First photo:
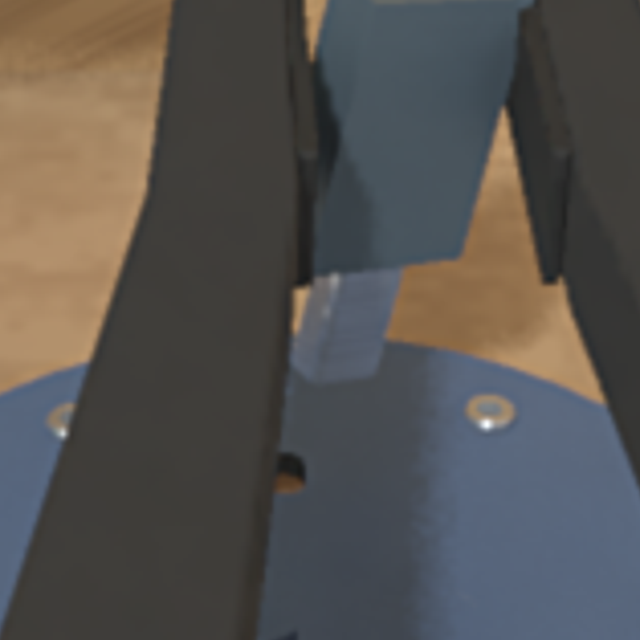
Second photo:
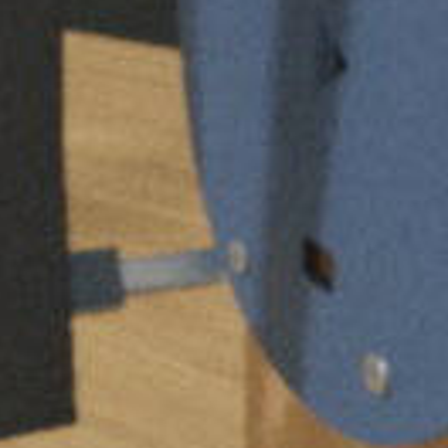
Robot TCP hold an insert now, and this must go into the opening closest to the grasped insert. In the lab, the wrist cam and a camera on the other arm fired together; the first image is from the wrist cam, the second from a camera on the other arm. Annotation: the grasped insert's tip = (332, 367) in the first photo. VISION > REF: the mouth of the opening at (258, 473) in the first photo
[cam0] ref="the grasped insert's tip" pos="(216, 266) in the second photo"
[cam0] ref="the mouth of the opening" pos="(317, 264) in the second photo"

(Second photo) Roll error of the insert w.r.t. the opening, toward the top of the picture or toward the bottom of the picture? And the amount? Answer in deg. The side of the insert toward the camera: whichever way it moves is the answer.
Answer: 28° up

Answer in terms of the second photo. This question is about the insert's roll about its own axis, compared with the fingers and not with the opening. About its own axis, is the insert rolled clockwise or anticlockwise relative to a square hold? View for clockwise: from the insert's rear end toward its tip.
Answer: Anticlockwise

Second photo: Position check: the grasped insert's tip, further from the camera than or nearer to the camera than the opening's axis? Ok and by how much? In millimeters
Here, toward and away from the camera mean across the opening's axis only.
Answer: 5.5 mm further

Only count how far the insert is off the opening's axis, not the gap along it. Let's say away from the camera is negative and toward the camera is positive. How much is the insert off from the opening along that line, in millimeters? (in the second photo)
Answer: -5.5 mm

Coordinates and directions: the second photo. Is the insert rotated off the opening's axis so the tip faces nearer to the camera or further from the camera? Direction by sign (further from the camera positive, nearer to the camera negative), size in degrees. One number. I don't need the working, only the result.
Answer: -12

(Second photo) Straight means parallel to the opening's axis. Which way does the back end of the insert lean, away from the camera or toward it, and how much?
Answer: Away from the camera, 12 degrees.

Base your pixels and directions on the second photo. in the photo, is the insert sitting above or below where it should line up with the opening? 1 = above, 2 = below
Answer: 1

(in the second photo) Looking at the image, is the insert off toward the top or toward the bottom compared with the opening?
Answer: It's off toward the top of the image.
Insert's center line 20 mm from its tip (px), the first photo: (392, 146)
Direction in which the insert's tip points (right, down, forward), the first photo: [-0.25, 0.92, 0.29]
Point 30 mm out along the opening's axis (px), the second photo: (45, 308)
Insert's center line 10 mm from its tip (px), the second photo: (125, 279)
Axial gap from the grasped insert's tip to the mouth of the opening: 9.5 mm
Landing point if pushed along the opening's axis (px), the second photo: (294, 254)
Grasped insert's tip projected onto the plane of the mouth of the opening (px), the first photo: (328, 464)
